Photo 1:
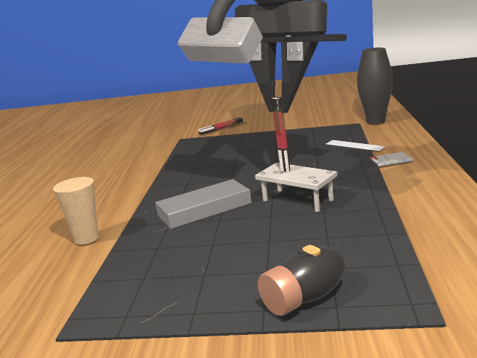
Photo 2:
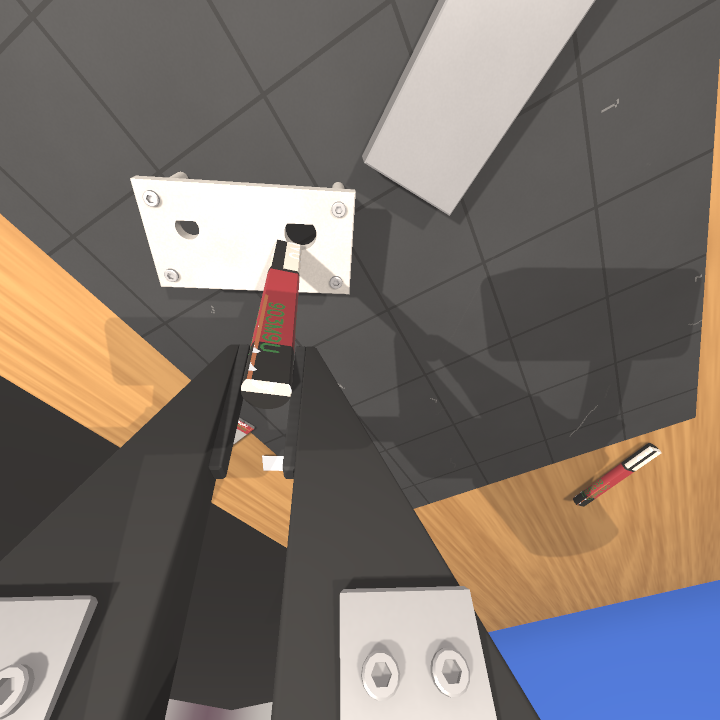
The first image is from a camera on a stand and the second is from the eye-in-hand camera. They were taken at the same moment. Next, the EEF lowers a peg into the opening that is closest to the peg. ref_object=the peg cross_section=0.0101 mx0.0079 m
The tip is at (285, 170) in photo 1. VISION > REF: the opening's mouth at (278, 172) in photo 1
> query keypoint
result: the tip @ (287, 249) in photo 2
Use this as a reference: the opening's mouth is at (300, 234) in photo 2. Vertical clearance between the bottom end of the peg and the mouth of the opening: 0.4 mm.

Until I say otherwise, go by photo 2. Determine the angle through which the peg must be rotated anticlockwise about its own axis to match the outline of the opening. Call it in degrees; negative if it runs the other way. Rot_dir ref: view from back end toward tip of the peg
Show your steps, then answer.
Across its tip, its midline runs from (273, 246) to (301, 252)
Matched to the opening, that would run from (273, 249) to (301, 249)
So it's rolled about 11° clockwise
So: 11
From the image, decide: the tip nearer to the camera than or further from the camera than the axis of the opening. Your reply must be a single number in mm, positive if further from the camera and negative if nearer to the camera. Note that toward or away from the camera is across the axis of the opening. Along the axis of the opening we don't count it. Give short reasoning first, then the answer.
Photo 2: tip at (287, 249), opening at (300, 234)
Photo 1: tip at (285, 170), opening at (278, 172)
Let g be the gap along the axis, d the offset away from photo 2's camera, and s the offset to the right in photo 2
s ≈ -3.0 mm
In photo 2 it looks 6.5 mm out along the axis: 0.33 g + 0.94 d + 0.03 s = 6.5
In photo 1 it looks 1.0 mm out along the axis: 0.93 g + 0.22 d + 0.28 s = 1.0
Solving: g = 0.3 mm, d = 6.9 mm
So: 6.9
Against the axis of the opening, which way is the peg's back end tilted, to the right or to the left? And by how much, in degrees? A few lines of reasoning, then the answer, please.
Tip at (287, 249)
50 mm back along its center line: (276, 324)
If it were straight, that would be at (267, 321)
The difference has a component of 9.7 px to the right
At about 4.01 px/mm, that's 9.7 / 4.01 = 2.4 mm
Its back end leans asin(2.4 / 50) = 3° that way, so its tip points to the left
So: right, 3 deg
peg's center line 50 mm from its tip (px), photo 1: (279, 123)
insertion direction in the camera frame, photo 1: [0.12, 0.93, 0.36]
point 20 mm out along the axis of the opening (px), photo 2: (295, 255)
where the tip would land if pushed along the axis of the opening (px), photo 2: (287, 249)
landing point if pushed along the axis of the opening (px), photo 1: (285, 170)
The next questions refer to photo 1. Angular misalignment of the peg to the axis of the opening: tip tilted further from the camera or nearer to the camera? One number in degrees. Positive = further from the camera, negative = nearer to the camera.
-2
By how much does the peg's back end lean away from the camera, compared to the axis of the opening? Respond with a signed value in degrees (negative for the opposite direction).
2
